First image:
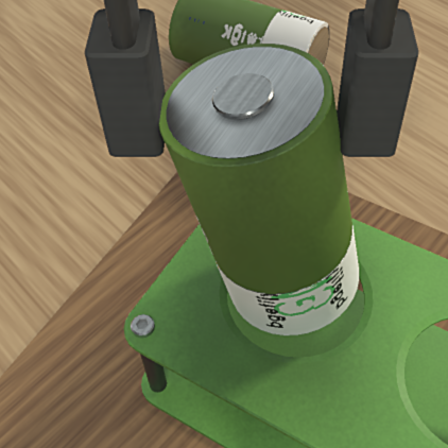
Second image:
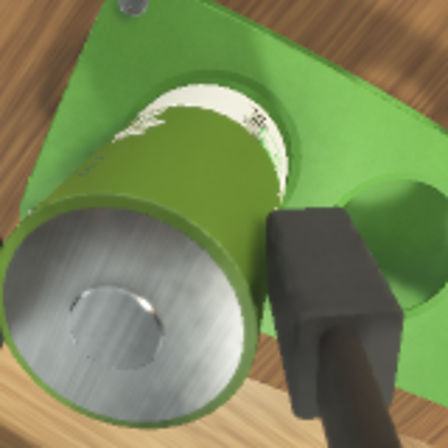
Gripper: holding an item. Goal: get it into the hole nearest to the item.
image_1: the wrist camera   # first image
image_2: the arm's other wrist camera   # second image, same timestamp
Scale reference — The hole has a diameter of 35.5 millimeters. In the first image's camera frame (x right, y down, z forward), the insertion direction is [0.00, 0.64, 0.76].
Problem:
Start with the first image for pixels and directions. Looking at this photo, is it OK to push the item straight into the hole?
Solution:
No. Tilt the item's rear end 11.2° right, pivoting on its leading end. Shift the item 0.1 cm right and 0.1 cm toward the camera. Then guide it straight in.
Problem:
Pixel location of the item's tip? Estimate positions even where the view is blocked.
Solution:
(293, 276)
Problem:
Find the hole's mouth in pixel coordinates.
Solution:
(295, 291)
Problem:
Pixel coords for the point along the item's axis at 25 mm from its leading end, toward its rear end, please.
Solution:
(276, 216)
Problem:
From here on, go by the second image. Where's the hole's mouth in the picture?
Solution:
(209, 161)
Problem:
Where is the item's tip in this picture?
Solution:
(205, 163)
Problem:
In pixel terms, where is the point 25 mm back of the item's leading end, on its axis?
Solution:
(180, 209)
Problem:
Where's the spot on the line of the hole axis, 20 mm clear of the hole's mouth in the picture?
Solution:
(212, 194)
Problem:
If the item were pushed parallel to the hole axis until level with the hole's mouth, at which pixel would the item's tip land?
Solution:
(204, 156)
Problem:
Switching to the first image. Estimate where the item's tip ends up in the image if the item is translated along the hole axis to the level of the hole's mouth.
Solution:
(292, 287)
